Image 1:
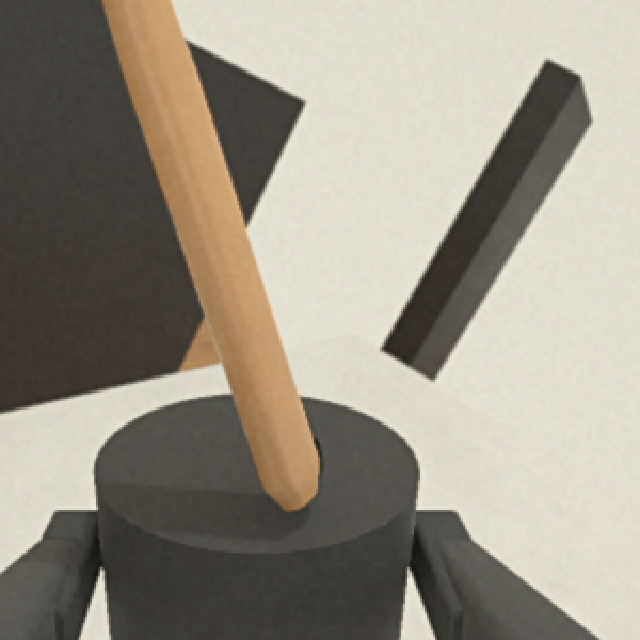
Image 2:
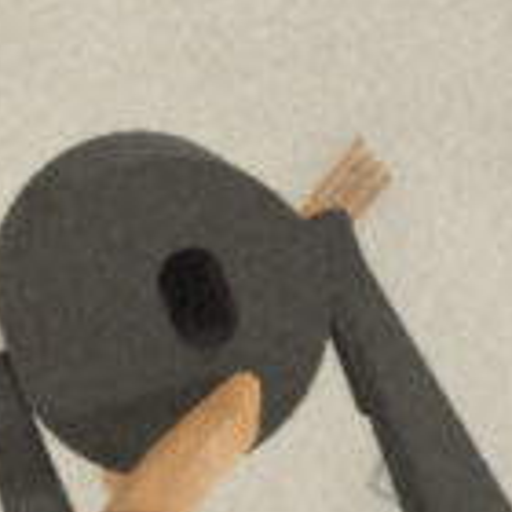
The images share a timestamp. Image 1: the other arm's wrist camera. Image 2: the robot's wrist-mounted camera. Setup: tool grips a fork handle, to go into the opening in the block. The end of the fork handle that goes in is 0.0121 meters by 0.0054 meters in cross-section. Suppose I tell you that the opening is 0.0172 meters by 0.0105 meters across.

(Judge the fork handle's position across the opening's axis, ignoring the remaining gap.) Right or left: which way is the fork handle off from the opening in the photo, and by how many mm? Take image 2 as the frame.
Right, 7.7 mm
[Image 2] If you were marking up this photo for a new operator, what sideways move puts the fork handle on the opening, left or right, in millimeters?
Left, 7.7 mm
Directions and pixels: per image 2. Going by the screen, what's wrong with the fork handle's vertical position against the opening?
It's low
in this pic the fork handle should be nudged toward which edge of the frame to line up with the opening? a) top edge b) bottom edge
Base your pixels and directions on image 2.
a
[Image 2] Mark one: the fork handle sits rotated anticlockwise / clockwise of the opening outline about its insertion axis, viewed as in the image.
clockwise
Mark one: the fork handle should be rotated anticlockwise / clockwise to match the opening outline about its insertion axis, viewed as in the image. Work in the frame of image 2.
anticlockwise
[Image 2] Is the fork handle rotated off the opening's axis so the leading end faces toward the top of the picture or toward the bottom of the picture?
down
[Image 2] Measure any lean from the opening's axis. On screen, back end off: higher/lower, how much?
Higher, 5.7°
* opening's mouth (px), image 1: [289, 455]
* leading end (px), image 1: [300, 500]
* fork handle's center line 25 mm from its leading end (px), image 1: [244, 329]
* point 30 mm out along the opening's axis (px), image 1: [295, 268]
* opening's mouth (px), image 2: [198, 300]
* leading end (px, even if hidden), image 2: [245, 406]
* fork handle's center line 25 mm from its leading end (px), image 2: [217, 436]
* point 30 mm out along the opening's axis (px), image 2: [242, 348]
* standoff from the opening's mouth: 2.7 mm
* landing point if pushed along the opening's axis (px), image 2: [241, 401]
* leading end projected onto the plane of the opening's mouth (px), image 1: [300, 516]
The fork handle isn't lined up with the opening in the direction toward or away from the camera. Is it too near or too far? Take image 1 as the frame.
Too near
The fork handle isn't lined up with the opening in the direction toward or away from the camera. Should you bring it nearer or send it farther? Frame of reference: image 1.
Farther
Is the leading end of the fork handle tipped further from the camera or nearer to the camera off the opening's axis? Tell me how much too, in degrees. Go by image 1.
13.4° nearer
